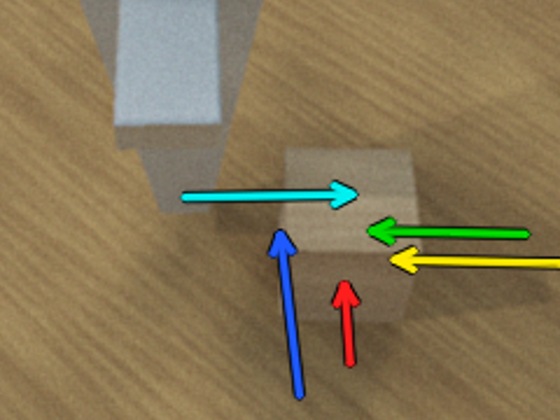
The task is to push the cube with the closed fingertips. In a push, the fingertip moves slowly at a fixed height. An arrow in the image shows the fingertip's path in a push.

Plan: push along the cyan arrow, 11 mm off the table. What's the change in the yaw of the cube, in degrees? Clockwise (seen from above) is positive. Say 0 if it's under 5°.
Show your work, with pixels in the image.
The push goes from (184, 197) to (352, 194).
In the image, it goes mostly right.
The center of mass is at (344, 236). Projected to the push's height, it's at (342, 244).
The push's line passes above the center of mass.
Pushing right, above the center of mass, turns it clockwise.
Answer: 43
